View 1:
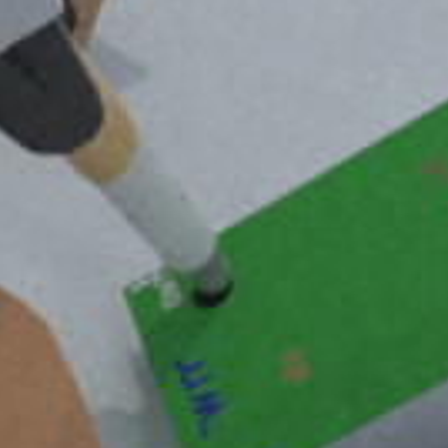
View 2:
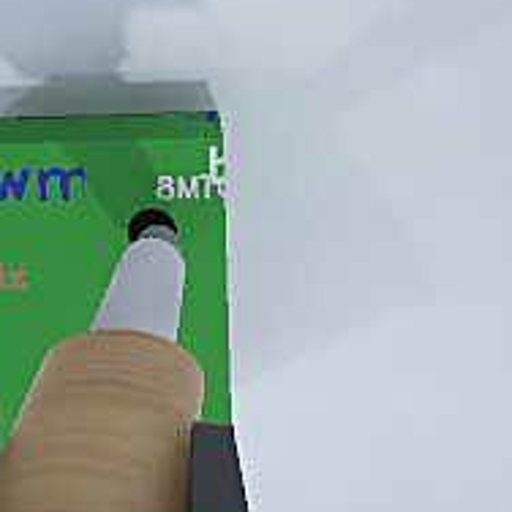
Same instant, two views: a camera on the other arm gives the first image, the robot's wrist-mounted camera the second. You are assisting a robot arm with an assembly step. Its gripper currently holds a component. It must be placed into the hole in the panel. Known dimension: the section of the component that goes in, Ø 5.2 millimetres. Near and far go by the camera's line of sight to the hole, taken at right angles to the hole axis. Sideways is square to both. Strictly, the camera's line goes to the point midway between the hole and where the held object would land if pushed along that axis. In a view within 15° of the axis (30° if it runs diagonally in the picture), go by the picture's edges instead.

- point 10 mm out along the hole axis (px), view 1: x=177, y=245
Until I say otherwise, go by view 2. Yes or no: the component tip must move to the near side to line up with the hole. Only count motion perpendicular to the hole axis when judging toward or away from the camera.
yes
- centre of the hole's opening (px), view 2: x=152, y=232
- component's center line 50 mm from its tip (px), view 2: x=86, y=500
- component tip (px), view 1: x=216, y=280
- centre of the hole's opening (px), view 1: x=211, y=290
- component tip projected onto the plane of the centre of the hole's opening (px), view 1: x=217, y=281
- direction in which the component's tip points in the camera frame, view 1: [0.51, 0.59, 0.62]
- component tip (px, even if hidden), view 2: x=159, y=242
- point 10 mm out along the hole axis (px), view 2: x=149, y=265
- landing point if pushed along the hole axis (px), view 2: x=159, y=241
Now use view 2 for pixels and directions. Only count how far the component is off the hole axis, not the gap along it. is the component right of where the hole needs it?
yes
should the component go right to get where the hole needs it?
no
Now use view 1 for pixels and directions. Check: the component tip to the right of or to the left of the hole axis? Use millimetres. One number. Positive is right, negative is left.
1.3
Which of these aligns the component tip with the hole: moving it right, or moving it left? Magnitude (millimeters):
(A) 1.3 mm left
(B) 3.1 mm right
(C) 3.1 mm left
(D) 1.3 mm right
A
